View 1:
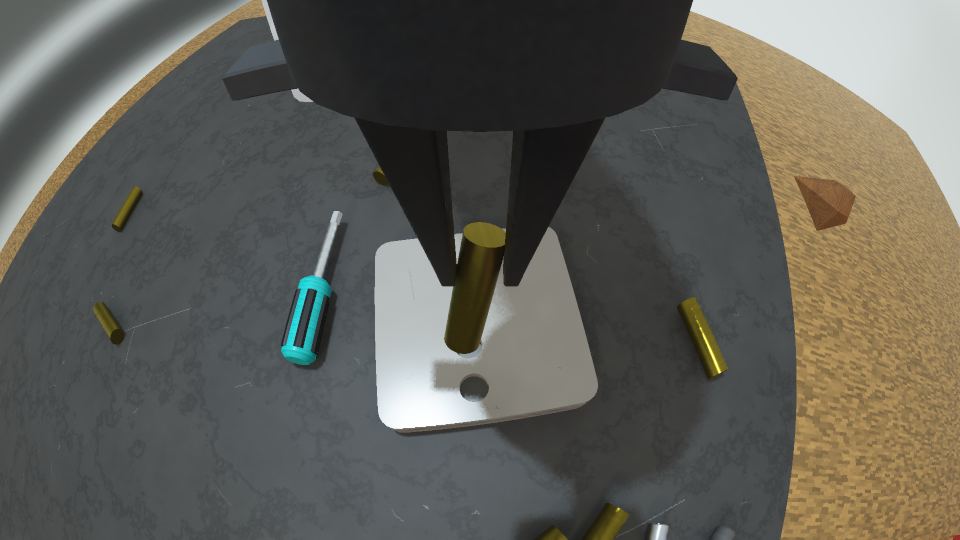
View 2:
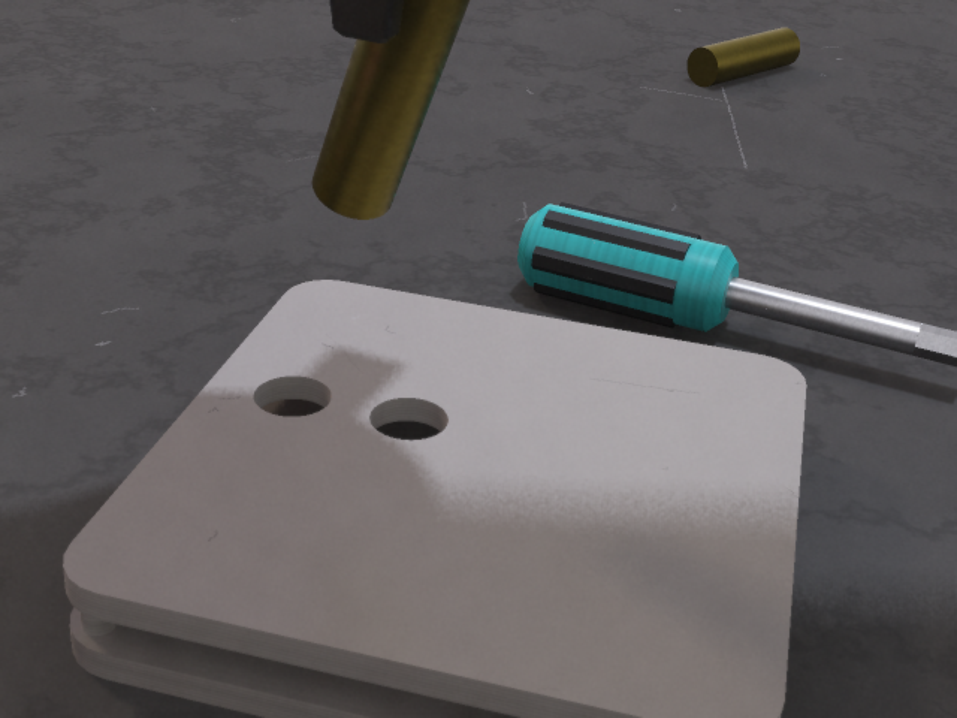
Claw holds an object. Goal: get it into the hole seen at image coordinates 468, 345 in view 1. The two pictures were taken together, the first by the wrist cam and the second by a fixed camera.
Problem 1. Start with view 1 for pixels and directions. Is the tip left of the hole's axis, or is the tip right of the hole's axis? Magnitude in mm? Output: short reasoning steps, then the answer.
Tip at (462, 339), hole at (468, 345)
Gap along the axis ≈ 39.7 mm
Pushed straight in, it lands at (465, 369)
Its miss has a component of 5.0 px left
Scale that way ≈ 2.1 px/mm
Offset = 5.0 / 2.1 = 2.4 mm
=> 2.4 mm left

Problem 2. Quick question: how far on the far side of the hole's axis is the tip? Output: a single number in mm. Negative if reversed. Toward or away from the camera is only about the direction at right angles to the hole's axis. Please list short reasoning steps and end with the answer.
View 1: tip at (462, 339), hole at (468, 345)
View 2: tip at (352, 190), hole at (409, 418)
Let g be the gap along the axis, d the offset away from view 1's camera, and s the offset to the right in view 1
s ≈ -2.4 mm
In view 1 it looks 2.1 mm out along the axis: 0.34 g + 0.94 d + 0.02 s = 2.1
In view 2 it looks 36.6 mm out along the axis: 0.84 g - 0.15 d - 0.51 s = 36.6
Solving: g = 39.9 mm, d = -12.2 mm
=> -12.2

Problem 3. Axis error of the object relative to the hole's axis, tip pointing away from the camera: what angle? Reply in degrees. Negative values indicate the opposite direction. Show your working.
Tip at (462, 339)
30 mm back along its center line: (475, 278)
If it were straight, that would be at (457, 304)
The difference has a component of 28.0 px away from the camera
At about 2.83 px/mm, that's 28.0 / 2.83 = 9.9 mm
Its upper end leans asin(9.9 / 30) = 19° that way, so its tip points toward the camera
=> -19

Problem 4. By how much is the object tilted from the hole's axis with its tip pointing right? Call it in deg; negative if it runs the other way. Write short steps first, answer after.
Tip at (462, 339)
30 mm back along its center line: (475, 278)
If it were straight, that would be at (457, 304)
The difference has a component of 20.9 px right
At about 3.21 px/mm, that's 20.9 / 3.21 = 6.5 mm
Its upper end leans asin(6.5 / 30) = 13° that way, so its tip points left
=> -13
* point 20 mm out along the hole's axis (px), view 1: (466, 329)
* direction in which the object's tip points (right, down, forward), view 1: [-0.18, 0.78, 0.60]
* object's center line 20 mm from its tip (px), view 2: (385, 95)
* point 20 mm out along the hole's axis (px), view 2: (413, 317)
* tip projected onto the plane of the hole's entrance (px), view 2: (348, 398)

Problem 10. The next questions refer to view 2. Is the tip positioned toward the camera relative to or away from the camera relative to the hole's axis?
away
